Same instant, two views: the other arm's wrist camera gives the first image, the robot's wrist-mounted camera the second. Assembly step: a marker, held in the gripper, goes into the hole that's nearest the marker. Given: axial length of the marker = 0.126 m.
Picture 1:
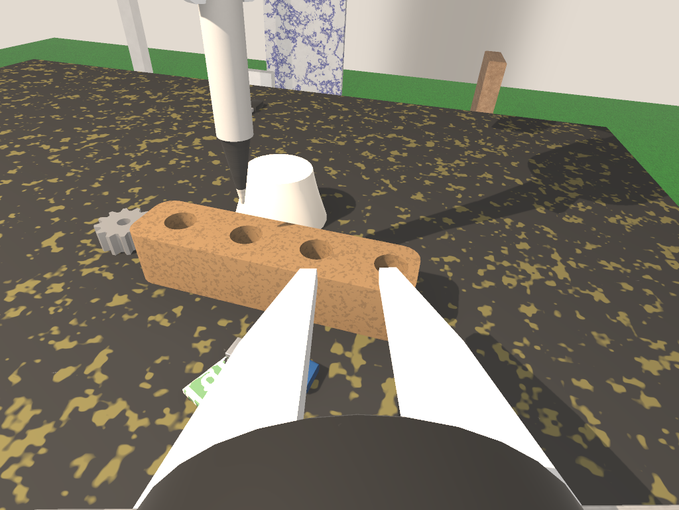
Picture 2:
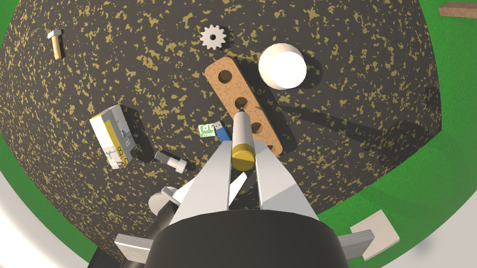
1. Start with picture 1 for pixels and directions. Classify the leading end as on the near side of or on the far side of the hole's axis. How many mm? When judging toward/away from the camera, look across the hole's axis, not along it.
0.0 mm
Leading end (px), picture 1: [242, 203]
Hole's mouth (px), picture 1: [246, 234]
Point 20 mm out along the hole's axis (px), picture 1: [243, 205]
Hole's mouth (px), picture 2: [241, 103]
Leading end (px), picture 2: [241, 108]
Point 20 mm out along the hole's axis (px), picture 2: [241, 107]
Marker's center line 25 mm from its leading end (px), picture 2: [241, 114]
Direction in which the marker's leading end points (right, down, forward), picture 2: [0.00, -0.43, 0.90]
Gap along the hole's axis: 21.5 mm
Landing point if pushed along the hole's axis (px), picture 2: [241, 103]
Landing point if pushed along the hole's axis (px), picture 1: [246, 234]
